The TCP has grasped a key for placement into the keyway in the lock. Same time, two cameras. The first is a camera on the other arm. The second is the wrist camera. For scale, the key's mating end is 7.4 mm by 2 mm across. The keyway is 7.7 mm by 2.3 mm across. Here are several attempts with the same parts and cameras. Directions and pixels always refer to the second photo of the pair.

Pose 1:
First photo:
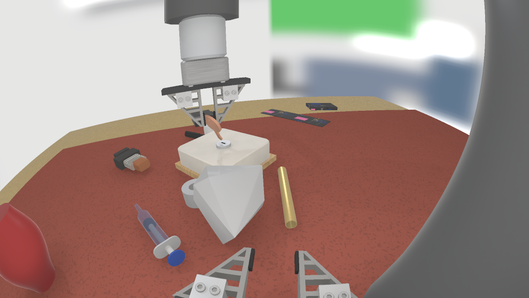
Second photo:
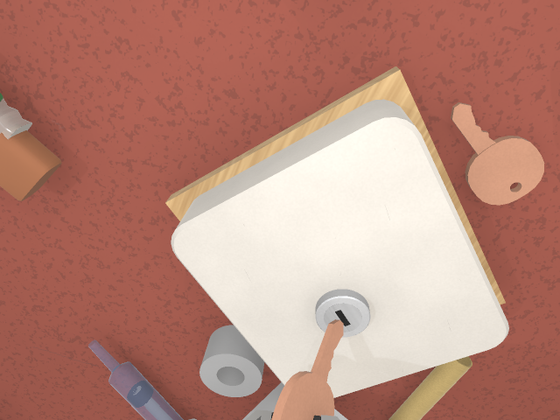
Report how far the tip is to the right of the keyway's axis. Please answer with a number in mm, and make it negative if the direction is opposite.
-1
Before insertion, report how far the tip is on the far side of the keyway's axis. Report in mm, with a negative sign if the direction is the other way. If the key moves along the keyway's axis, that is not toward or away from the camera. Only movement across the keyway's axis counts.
-3
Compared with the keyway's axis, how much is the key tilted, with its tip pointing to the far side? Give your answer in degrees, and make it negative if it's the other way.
-23
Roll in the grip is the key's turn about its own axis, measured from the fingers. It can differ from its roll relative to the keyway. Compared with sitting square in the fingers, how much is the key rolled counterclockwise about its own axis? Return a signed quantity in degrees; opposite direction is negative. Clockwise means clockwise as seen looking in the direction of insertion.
+35

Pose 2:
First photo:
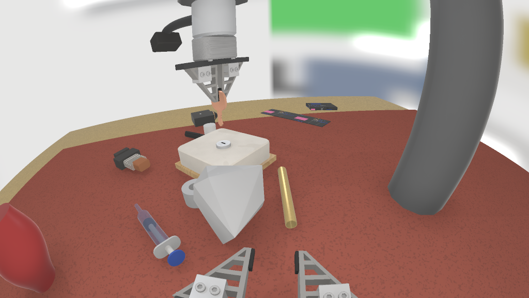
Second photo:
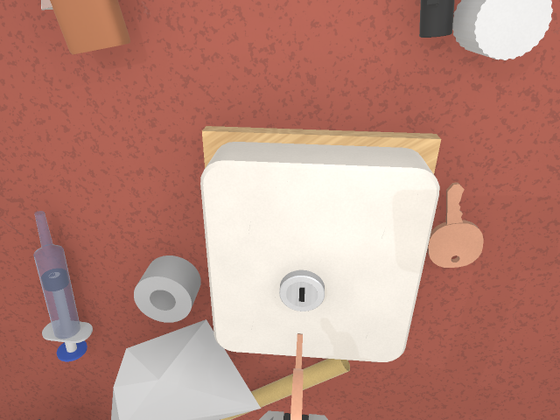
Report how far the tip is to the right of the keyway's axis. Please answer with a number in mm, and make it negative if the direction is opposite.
0
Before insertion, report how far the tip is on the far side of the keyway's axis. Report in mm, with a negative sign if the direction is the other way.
0
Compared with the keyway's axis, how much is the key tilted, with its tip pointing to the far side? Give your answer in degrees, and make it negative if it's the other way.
0
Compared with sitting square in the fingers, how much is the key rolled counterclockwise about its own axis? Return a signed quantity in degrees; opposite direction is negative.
0

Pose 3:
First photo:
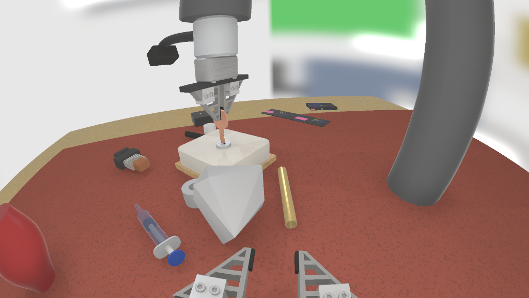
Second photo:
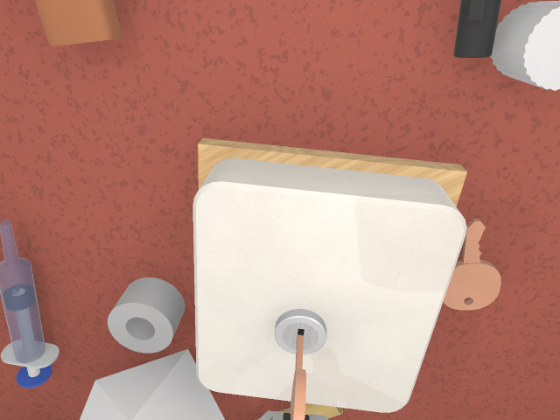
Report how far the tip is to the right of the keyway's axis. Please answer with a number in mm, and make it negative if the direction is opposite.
0
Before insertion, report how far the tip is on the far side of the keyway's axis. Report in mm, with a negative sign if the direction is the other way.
0
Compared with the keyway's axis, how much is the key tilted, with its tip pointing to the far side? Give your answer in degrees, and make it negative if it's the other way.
0
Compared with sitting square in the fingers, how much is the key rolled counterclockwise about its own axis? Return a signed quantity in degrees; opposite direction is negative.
-4
